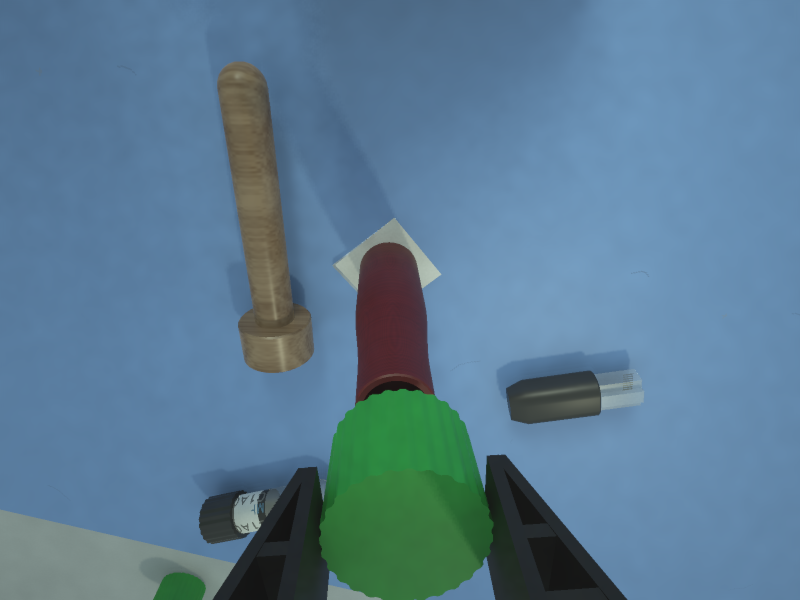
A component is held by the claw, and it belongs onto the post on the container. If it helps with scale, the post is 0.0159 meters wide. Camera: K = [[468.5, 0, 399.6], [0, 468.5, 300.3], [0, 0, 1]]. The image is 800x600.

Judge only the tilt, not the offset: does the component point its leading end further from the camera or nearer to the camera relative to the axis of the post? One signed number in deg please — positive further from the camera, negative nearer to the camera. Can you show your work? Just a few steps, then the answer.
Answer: Leading end at (401, 448)
10 mm back along its center line: (403, 492)
If it were straight, that would be at (404, 496)
The difference has a component of 4.3 px nearer to the camera
At about 4.87 px/mm, that's 4.3 / 4.87 = 0.9 mm
Its tail end leans asin(0.9 / 10) = 5° that way, so its leading end points further from the camera
So: 5

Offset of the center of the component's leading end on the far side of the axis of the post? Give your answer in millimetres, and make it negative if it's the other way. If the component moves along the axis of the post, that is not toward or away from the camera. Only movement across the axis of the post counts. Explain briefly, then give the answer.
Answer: Leading end at (401, 448), post at (395, 408)
Gap along the axis ≈ 12.9 mm
Pushed straight on, it lands at (398, 400)
Its miss has a component of 8.1 px nearer to the camera
Scale that way ≈ 4.16 px/mm
Offset = 8.1 / 4.16 = 1.9 mm
So: -1.9

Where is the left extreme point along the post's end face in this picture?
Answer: (355, 410)

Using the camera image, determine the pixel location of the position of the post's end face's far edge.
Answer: (397, 439)

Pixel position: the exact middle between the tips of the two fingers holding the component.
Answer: (404, 504)

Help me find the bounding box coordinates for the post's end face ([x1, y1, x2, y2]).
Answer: [354, 374, 436, 440]

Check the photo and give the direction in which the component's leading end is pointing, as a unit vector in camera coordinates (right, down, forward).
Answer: [-0.04, -0.35, 0.93]
